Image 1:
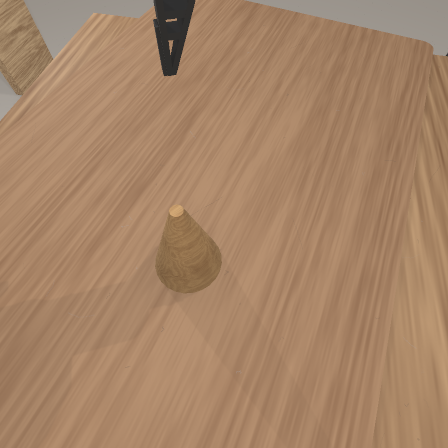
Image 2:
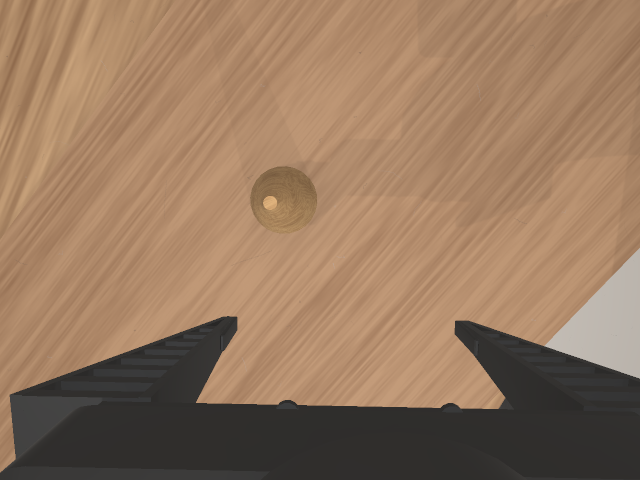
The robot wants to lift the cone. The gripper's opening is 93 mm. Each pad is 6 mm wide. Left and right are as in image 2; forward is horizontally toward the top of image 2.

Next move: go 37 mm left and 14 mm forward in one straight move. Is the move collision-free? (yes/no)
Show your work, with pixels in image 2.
Path of the gripper's tip: [345, 325] to [258, 293]
Height above the table: 106 mm to 106 mm
Nothing is in the way.
Answer: yes
